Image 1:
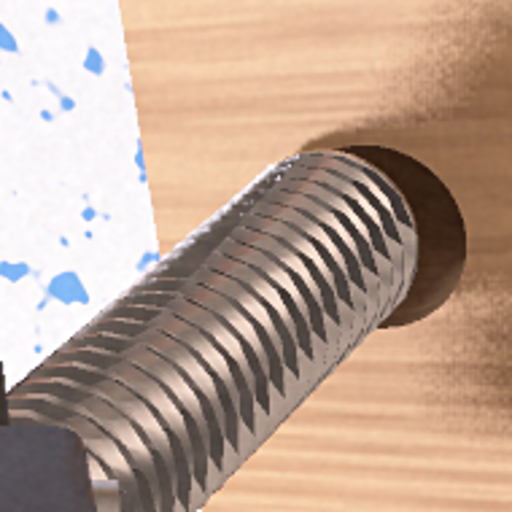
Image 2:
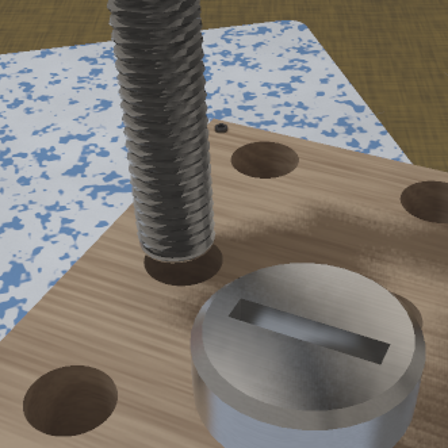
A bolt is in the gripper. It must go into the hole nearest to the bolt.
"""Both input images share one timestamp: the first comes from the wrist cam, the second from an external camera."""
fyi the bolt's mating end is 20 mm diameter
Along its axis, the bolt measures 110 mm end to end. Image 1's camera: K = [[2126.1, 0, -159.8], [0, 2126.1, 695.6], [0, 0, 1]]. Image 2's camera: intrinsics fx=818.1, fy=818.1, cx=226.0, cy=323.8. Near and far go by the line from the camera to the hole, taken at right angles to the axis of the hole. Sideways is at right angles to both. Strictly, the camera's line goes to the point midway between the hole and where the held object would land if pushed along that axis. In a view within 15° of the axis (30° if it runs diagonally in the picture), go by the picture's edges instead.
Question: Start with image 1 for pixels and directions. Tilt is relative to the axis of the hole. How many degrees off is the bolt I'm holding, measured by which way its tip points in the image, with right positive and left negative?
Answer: 2°

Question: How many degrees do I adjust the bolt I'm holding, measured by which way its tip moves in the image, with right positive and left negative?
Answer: -2°

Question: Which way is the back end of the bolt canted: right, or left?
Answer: It's canted left.

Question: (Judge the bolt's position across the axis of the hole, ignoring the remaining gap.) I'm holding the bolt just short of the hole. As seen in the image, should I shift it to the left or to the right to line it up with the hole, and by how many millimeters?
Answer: To the right, 3 mm
